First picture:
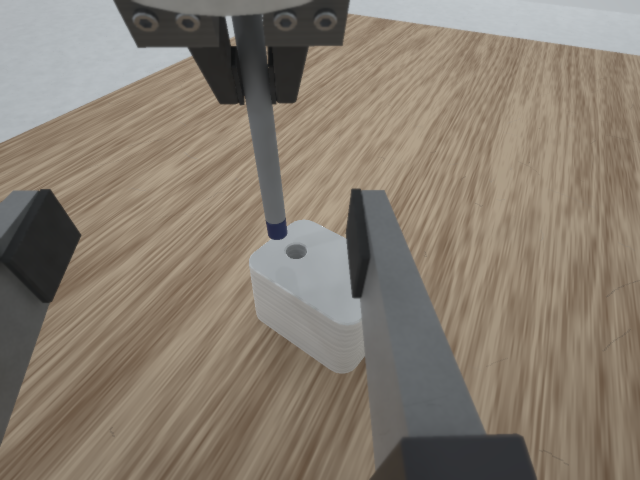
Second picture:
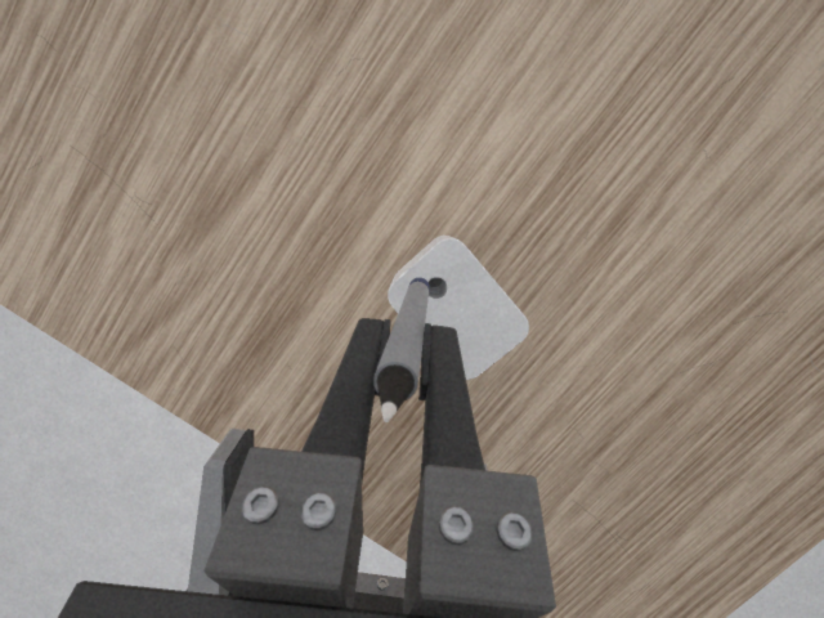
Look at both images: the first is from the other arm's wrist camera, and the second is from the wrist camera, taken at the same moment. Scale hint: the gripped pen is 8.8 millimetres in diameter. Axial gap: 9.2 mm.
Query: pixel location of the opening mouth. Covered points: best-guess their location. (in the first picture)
(296, 250)
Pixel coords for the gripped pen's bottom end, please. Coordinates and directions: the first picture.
(277, 234)
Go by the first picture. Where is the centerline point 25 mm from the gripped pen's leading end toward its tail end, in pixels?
(271, 190)
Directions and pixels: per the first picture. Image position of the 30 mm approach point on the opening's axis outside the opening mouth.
(294, 198)
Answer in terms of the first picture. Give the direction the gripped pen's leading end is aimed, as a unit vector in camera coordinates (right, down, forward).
[0.03, 0.70, 0.71]
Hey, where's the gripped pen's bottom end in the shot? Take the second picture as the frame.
(419, 287)
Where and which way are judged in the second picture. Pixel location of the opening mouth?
(436, 288)
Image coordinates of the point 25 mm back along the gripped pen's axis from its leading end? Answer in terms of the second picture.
(415, 300)
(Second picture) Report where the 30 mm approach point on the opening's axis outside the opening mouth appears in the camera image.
(440, 301)
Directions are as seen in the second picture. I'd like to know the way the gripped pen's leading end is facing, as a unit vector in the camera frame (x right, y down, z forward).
[0.08, -0.27, 0.96]
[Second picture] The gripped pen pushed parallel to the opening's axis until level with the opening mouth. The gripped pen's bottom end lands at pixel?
(419, 283)
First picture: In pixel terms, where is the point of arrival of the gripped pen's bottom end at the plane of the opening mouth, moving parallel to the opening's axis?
(278, 249)
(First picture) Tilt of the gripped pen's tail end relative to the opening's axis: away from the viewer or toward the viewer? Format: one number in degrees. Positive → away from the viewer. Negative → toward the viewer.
-2.6
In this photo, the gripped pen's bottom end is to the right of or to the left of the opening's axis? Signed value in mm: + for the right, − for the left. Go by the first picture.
-8.0
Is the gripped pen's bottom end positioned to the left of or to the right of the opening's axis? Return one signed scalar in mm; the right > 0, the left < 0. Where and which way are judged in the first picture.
-8.0
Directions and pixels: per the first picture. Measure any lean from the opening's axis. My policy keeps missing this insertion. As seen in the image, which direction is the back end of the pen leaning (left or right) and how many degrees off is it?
Left, 2.8 degrees
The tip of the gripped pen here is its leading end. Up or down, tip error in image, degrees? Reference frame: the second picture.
Up 2.3°
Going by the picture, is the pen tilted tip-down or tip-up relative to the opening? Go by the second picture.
tip-up
